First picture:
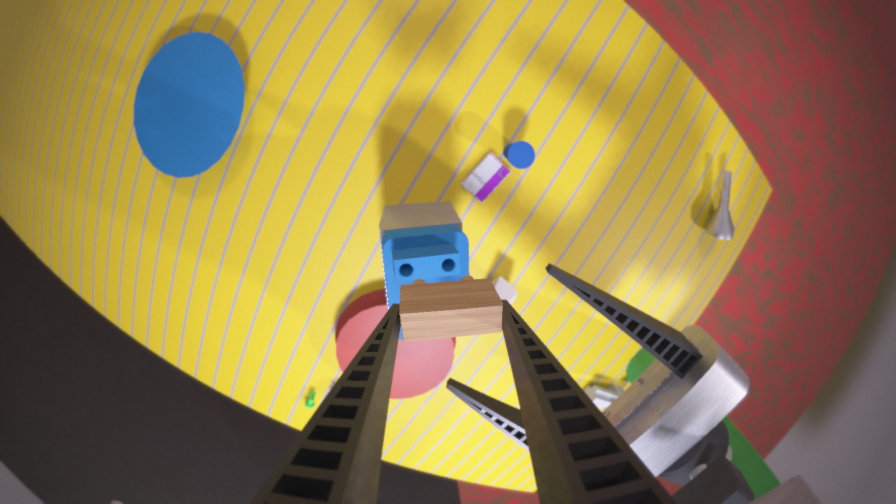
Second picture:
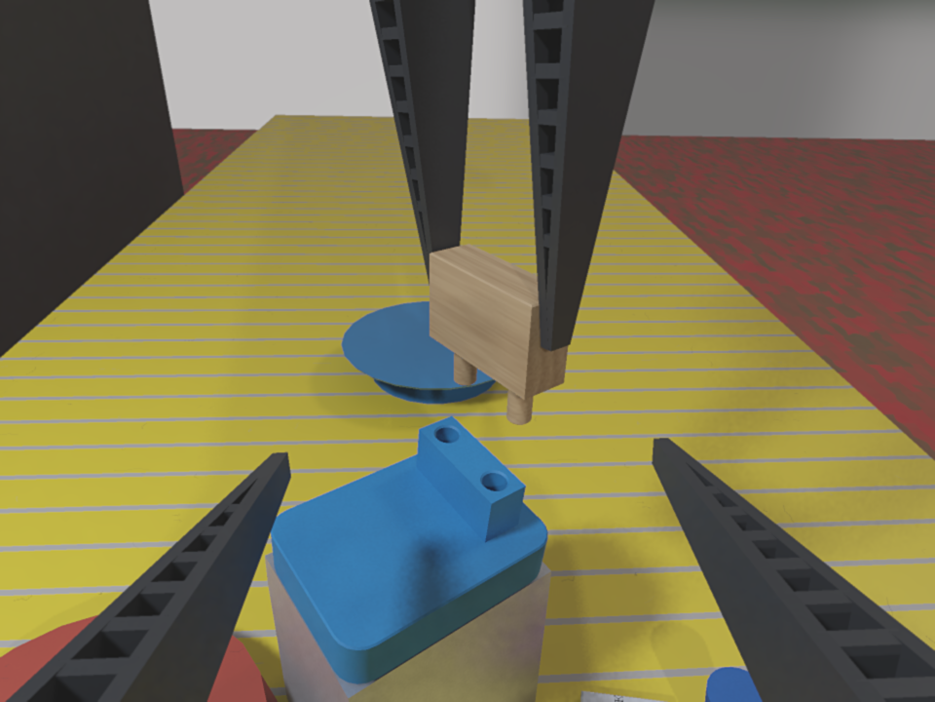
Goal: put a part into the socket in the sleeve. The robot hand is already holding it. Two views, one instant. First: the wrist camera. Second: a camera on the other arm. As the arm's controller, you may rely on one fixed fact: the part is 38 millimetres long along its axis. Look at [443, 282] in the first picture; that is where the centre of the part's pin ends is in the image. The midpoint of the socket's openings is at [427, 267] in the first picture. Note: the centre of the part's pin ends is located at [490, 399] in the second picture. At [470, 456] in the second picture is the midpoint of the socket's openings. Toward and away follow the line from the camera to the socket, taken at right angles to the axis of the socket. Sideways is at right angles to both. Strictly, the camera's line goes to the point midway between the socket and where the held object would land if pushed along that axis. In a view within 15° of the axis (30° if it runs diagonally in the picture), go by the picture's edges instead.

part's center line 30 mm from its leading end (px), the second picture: [495, 301]
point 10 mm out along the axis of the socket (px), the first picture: [430, 274]
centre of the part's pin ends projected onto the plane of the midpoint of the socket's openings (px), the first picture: [434, 264]
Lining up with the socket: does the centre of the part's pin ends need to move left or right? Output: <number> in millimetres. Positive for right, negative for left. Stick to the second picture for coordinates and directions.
-3.6
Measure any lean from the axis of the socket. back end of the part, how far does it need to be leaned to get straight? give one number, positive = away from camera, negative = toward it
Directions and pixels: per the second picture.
-4°
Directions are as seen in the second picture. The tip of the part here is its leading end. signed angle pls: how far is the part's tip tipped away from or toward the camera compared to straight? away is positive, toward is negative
-4°
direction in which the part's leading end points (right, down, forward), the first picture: [-0.11, -0.35, 0.93]
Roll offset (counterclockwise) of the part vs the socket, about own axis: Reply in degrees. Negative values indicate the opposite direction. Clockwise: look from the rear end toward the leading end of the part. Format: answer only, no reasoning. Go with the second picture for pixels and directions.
0
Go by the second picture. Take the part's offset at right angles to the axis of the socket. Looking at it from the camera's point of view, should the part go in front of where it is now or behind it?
behind
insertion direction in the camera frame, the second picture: [-0.10, 0.83, 0.55]
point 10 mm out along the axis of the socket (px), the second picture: [473, 431]
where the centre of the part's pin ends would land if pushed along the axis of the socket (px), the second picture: [481, 462]
